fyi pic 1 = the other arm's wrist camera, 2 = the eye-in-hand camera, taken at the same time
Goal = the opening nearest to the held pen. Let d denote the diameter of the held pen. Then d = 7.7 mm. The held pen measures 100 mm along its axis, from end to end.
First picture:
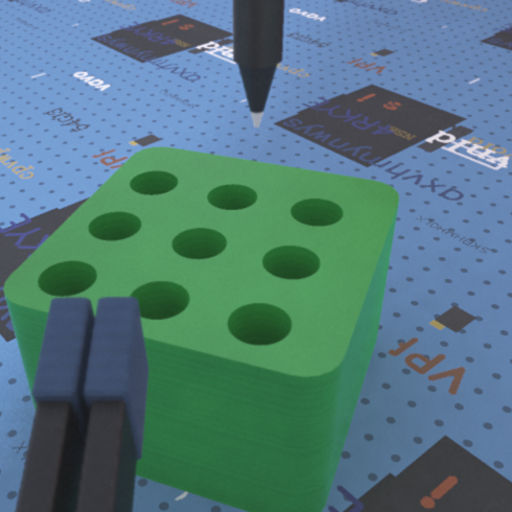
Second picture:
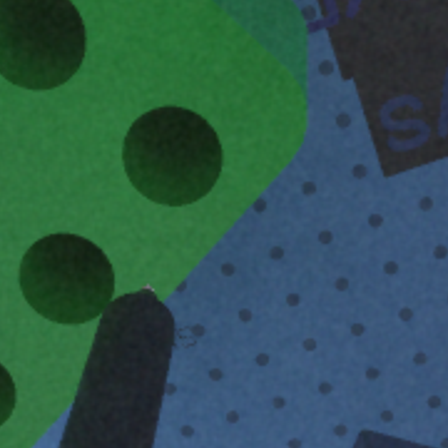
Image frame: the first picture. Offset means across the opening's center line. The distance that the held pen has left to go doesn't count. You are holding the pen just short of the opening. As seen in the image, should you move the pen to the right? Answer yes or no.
Yes
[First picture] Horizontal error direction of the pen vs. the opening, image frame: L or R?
L
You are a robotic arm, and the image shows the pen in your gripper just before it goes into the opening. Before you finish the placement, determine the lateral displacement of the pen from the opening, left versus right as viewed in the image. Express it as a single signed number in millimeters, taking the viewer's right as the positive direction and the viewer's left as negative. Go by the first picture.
-1.2 mm
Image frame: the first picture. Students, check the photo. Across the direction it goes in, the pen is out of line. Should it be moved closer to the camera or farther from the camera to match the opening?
Farther
